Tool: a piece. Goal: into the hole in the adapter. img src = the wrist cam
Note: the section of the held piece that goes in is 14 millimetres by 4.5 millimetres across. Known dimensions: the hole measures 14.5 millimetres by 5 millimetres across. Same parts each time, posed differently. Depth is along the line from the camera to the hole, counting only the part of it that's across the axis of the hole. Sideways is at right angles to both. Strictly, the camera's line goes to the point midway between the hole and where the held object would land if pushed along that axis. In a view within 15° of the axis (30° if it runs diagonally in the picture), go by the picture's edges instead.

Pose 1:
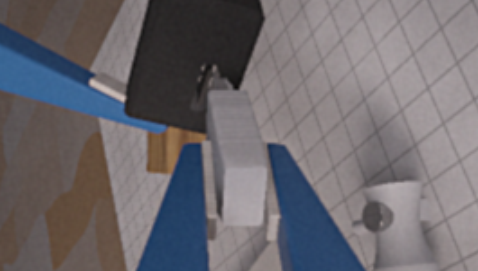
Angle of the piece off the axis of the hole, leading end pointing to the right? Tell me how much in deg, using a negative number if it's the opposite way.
-3

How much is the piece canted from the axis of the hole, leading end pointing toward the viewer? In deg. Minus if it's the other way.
-4

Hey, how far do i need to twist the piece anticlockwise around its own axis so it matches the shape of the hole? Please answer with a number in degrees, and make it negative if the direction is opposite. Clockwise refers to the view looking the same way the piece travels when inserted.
-14
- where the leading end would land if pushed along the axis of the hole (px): (220, 83)

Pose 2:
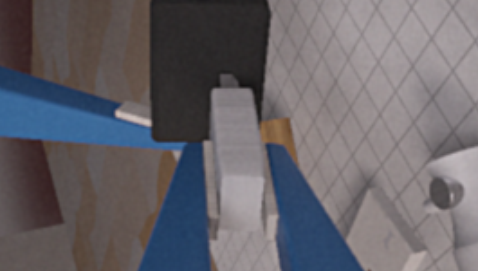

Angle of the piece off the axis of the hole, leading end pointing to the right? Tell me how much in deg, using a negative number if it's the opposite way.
0

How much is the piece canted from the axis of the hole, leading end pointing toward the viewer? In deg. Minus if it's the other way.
0

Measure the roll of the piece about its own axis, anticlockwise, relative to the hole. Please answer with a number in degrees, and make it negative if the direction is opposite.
0
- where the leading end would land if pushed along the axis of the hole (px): (227, 97)

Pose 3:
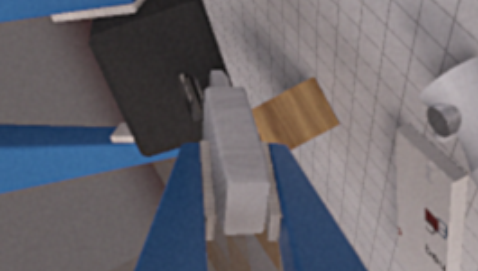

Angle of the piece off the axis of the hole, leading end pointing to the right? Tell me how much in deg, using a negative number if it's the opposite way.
-3

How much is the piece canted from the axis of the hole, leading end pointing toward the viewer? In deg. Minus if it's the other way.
+3

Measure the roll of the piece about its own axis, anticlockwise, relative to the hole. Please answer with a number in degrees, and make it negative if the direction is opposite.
-20
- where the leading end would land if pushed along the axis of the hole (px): (217, 88)

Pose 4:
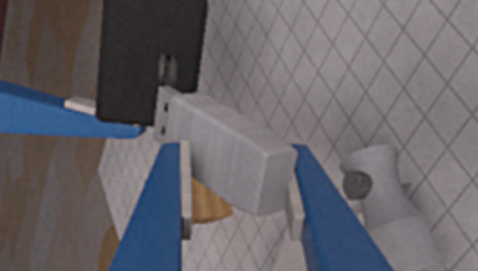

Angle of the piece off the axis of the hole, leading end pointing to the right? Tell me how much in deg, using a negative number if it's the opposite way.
-32

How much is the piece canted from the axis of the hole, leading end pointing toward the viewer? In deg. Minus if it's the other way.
+7

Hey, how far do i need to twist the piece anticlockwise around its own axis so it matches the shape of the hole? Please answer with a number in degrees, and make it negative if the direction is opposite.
0
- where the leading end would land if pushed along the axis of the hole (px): (161, 82)

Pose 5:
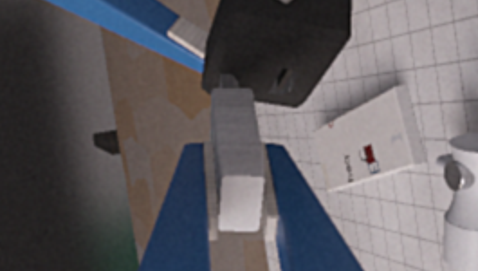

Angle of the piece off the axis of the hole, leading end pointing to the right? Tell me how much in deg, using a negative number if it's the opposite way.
-8

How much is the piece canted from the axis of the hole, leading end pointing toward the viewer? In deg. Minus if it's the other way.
-33

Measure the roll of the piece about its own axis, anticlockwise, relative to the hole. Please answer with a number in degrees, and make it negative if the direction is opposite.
+9
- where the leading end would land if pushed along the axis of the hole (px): (229, 78)

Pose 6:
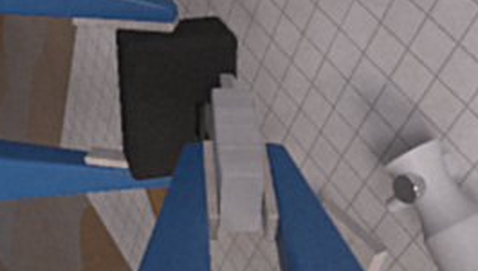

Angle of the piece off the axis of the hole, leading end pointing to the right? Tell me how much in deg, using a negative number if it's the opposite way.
+14

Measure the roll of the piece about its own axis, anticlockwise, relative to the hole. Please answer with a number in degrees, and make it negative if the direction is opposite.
-1
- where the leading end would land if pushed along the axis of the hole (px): (224, 92)

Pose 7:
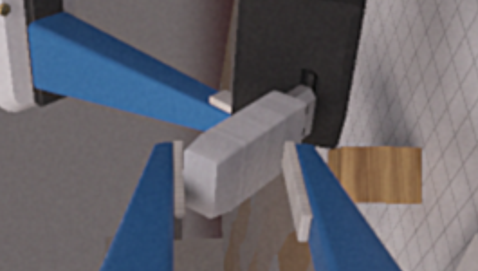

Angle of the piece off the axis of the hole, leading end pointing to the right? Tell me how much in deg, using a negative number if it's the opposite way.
+21

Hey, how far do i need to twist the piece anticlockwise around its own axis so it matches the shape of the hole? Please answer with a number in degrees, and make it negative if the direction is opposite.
0
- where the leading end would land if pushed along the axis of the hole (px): (307, 108)

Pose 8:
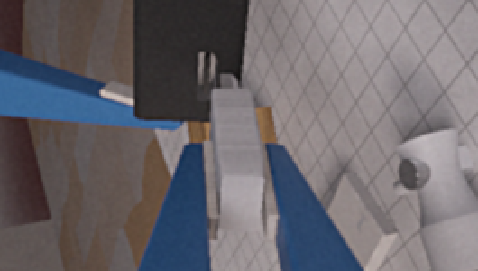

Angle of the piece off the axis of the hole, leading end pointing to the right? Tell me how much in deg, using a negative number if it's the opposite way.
0

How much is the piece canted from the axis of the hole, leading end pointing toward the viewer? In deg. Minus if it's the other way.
0

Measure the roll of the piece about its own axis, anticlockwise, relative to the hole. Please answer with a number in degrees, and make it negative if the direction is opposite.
+2
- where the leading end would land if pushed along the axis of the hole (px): (225, 78)
